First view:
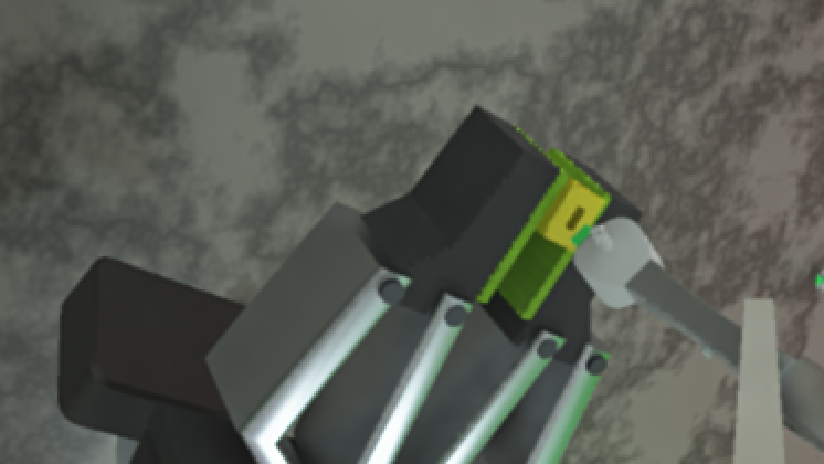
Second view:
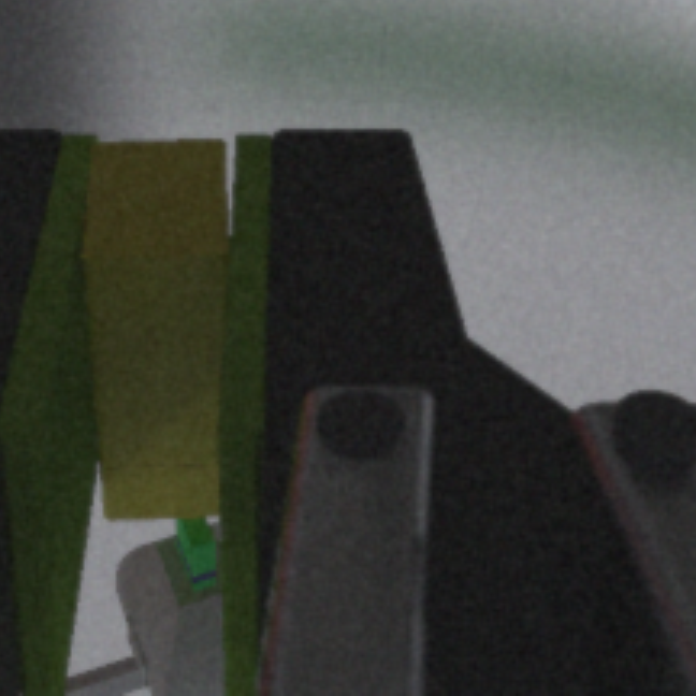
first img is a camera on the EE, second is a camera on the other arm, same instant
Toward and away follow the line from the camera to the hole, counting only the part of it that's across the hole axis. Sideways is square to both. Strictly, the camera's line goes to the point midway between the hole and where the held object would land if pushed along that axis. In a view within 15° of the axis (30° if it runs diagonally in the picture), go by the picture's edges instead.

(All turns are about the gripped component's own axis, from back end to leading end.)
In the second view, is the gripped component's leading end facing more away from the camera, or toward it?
Toward
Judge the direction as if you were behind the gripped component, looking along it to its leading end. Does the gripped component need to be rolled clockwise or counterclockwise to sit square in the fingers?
Clockwise
